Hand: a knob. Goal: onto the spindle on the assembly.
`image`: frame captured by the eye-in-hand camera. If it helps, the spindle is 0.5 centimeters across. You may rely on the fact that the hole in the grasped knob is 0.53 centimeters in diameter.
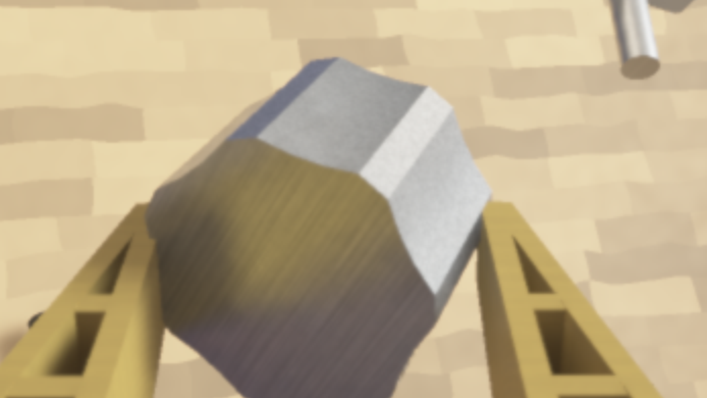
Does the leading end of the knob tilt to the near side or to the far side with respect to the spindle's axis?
Far side

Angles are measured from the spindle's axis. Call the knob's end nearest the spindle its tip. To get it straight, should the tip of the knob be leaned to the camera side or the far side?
Lean it 32° to the camera side.

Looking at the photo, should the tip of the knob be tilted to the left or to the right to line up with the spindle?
To the left.

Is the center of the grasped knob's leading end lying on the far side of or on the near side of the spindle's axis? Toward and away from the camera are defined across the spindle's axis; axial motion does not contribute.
Near side

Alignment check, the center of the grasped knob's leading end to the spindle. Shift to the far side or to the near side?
Far side

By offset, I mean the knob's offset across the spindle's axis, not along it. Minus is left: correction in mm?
35.5 mm

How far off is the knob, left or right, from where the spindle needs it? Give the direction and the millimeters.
35.5 mm left
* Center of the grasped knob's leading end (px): [358, 185]
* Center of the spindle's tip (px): [640, 67]
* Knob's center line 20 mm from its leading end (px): [293, 269]
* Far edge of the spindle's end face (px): [639, 79]
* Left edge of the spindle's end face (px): [620, 69]
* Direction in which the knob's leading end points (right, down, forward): [0.35, -0.39, 0.85]
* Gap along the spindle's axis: 19.9 mm
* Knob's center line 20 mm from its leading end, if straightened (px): [360, 341]
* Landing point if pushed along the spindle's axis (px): [357, 55]
